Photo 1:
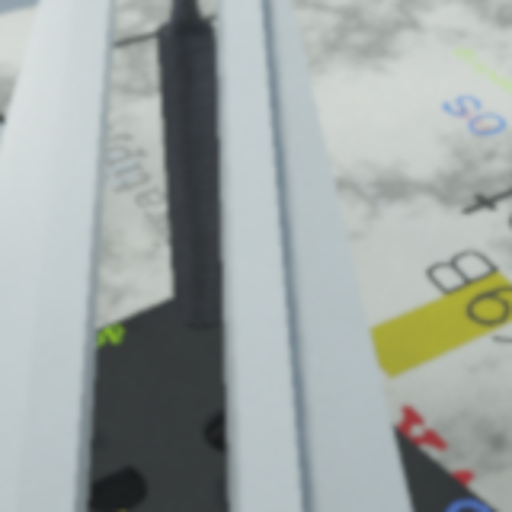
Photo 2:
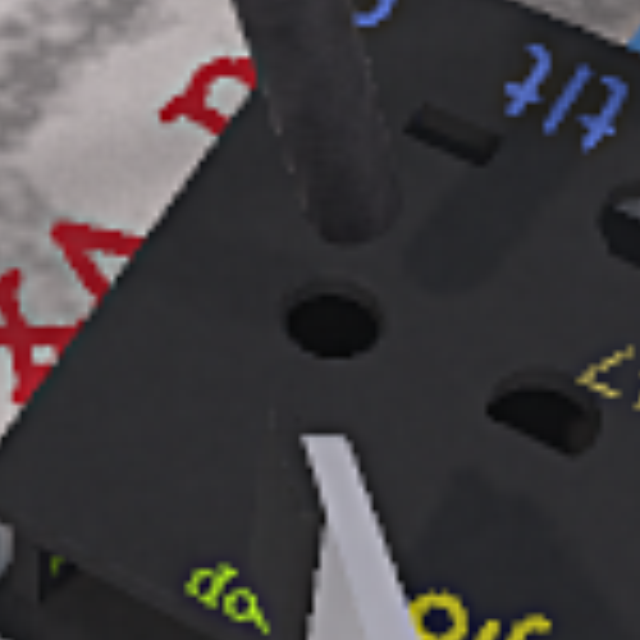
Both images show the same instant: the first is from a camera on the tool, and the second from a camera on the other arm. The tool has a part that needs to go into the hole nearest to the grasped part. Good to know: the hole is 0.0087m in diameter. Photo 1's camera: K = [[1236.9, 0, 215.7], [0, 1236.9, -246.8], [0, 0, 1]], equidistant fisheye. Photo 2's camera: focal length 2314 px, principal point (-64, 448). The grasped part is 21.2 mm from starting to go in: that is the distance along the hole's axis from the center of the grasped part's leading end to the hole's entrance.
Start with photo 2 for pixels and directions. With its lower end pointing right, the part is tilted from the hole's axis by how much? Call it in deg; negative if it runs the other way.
13

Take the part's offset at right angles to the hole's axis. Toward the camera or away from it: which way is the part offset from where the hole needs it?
Toward

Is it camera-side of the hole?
Yes.

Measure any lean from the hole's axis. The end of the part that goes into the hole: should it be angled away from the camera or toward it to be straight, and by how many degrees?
Toward the camera, 9°

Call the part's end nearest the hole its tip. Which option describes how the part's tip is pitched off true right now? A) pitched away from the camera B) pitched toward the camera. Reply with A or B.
A

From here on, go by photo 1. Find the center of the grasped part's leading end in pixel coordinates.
(202, 317)

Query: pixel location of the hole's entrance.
(235, 429)

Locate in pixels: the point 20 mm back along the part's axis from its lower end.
(194, 184)

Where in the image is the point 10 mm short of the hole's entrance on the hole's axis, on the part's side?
(231, 383)

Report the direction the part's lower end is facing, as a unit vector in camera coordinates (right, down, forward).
[0.05, 1.00, 0.02]

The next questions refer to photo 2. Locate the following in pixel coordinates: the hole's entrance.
(334, 314)

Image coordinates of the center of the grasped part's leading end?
(354, 208)

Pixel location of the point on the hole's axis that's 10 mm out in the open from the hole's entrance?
(344, 248)

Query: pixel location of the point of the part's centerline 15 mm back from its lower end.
(324, 109)

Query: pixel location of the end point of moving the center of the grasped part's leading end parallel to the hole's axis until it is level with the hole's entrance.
(331, 352)

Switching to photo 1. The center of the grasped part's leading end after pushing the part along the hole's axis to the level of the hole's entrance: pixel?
(211, 420)
